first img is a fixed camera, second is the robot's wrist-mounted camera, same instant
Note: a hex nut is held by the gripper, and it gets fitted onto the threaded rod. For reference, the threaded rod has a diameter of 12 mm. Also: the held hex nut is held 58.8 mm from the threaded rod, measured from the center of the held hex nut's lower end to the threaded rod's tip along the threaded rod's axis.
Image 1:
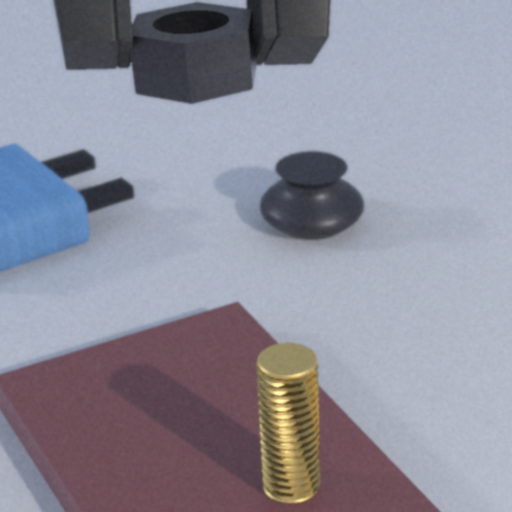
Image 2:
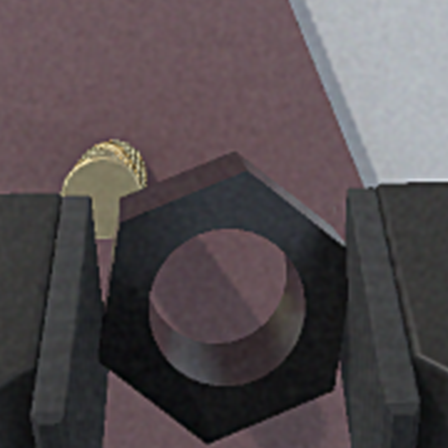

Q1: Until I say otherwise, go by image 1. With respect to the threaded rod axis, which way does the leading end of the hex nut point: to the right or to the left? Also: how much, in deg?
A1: 2.4° right
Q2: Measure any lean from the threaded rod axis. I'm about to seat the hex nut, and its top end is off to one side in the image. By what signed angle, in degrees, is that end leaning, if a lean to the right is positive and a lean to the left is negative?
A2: -2.4°
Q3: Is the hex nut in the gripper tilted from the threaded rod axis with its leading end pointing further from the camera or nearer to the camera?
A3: Nearer
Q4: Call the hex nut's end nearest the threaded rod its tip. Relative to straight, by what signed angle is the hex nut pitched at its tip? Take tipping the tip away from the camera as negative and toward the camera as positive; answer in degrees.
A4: +4.3°
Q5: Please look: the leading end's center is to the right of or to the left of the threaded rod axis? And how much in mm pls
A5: 14 mm left
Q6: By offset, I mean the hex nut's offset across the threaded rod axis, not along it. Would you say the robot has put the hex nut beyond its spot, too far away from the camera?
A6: No
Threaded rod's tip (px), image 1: (287, 358)
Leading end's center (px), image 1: (197, 81)
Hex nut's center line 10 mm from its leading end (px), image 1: (191, 23)
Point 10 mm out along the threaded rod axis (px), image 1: (286, 315)
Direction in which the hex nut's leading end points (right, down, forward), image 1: [0.03, 0.87, 0.49]
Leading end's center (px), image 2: (216, 273)
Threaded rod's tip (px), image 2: (101, 198)
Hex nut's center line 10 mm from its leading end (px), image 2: (227, 306)
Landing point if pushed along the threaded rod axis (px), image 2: (197, 194)
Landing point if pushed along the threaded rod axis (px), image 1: (216, 366)
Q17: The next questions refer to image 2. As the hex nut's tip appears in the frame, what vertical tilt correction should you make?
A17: Tip tilted down
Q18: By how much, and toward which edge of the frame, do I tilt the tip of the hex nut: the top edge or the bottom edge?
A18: 4.5° toward the bottom edge
